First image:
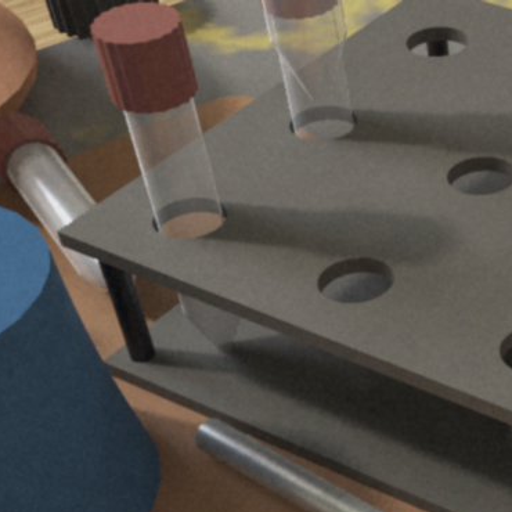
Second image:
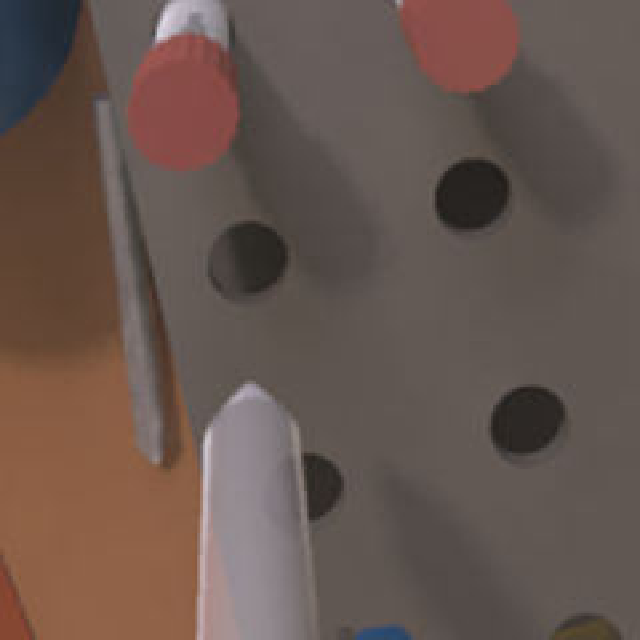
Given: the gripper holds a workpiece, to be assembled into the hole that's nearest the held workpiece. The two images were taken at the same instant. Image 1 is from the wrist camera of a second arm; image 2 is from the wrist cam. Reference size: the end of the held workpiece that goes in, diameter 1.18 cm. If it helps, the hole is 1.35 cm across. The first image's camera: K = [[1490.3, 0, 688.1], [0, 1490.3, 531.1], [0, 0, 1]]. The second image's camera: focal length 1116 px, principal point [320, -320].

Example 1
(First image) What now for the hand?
It's lined up and straight, so guide it straight in.
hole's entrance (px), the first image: [355, 280]
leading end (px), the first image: [320, 97]
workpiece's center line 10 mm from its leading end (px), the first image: [309, 38]
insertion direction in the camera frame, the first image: [-0.01, 0.70, 0.72]
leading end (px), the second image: [250, 394]
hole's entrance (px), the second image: [248, 263]
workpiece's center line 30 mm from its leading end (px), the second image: [255, 564]
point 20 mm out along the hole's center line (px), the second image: [250, 329]
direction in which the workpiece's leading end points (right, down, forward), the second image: [-0.08, 0.04, 1.00]
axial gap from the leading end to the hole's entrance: 35.9 mm
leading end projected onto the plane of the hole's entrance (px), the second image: [247, 263]
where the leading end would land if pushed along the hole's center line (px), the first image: [354, 280]

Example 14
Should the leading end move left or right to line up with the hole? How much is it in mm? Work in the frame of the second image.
right, 0.3 mm
